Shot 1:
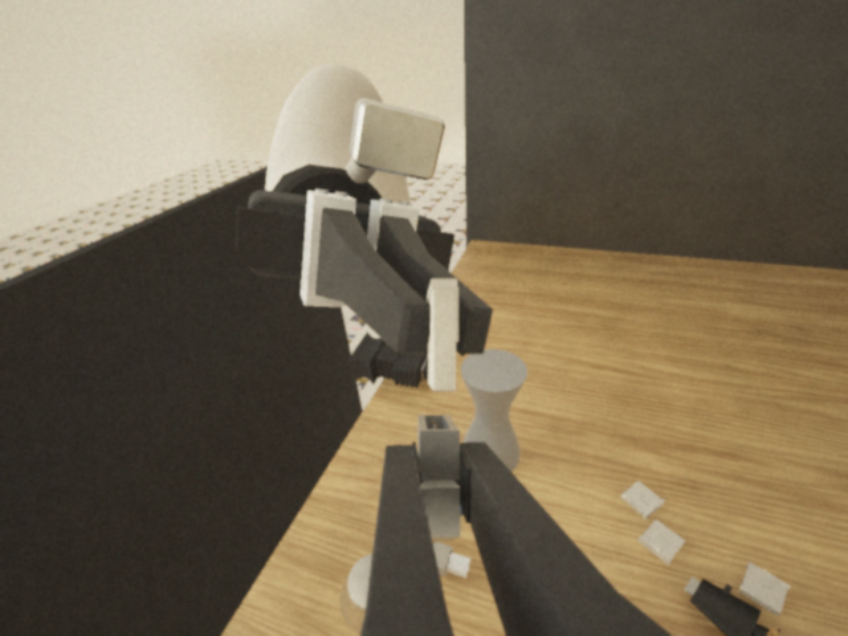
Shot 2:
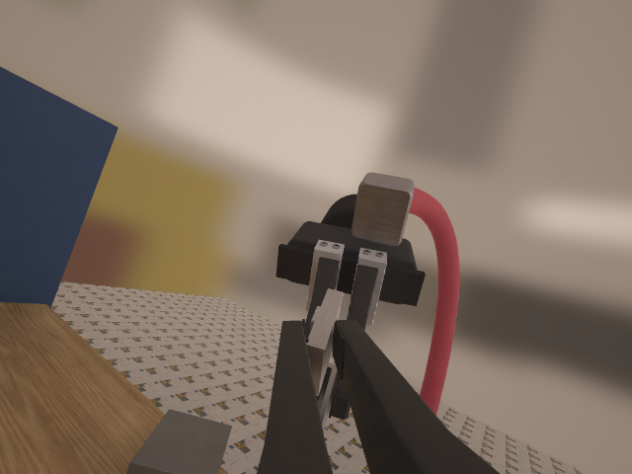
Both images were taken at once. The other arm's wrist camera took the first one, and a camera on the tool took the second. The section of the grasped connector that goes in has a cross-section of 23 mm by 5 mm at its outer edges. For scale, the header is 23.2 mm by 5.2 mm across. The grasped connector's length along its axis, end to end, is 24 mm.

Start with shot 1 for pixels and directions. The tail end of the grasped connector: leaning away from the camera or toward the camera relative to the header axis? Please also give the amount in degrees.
0°

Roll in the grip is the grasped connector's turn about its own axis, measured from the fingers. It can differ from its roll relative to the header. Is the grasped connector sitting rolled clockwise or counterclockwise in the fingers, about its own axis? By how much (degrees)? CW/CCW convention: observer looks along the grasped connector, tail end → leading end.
clockwise, 21°

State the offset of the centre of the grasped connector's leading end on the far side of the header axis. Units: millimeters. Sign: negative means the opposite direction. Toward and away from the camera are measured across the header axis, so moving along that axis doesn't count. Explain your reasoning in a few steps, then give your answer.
Shot 1: leading end at (441, 387), header at (436, 421)
Shot 2: leading end at (320, 364), header at (316, 393)
Let g be the gap along the axis, d the offset away from shot 1's camera, and s the offset to the right in shot 1
s ≈ 1.3 mm
In shot 1 it looks 7.9 mm out along the axis: 0.99 g + 0.14 d = 7.9
In shot 2 it looks 9.1 mm out along the axis: 0.52 g - 0.83 d + 0.19 s = 9.1
Solving: g = 8.7 mm, d = -5.2 mm
=> -5.2

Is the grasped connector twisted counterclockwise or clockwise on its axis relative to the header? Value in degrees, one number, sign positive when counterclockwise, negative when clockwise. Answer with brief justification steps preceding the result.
Across its leading end, its midline runs from (430, 387) to (451, 387)
Matched to the header, that would run from (430, 387) to (451, 387)
So it's rolled about 0°
=> 0
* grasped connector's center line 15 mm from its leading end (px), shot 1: (440, 324)
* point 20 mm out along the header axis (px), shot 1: (435, 341)
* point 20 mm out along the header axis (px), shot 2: (321, 356)
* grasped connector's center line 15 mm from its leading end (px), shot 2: (324, 335)
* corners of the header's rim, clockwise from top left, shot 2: (318, 364), (332, 368), (314, 429), (298, 423)
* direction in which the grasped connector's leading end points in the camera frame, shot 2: [-0.07, 0.83, 0.55]
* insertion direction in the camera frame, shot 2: [-0.07, 0.83, 0.55]
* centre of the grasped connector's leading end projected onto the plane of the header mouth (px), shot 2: (318, 379)
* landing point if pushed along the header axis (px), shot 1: (441, 424)

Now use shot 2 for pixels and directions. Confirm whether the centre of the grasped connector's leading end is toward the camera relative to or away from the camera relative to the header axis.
away

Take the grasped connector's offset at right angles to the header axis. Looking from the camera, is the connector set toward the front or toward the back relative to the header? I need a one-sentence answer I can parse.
It is set toward the back.
